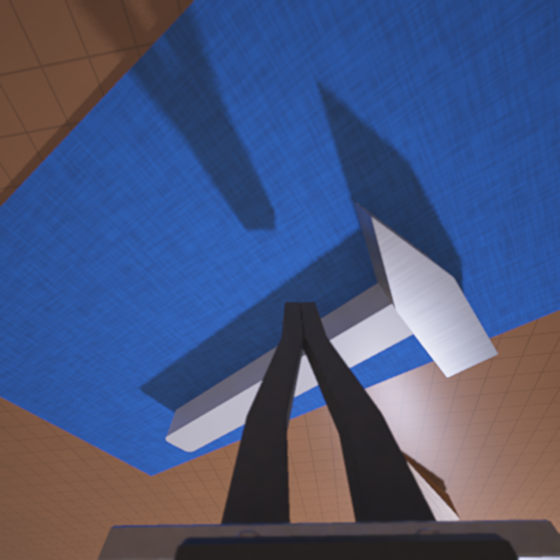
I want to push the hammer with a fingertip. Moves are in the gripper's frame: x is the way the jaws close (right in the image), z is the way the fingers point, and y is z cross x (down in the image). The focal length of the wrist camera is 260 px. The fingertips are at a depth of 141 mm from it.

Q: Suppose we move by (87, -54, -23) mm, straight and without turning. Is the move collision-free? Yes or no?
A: Yes

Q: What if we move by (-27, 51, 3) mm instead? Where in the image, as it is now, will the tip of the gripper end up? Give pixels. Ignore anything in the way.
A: (256, 371)

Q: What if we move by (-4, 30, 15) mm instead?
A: (291, 333)

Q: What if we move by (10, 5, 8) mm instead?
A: (315, 308)
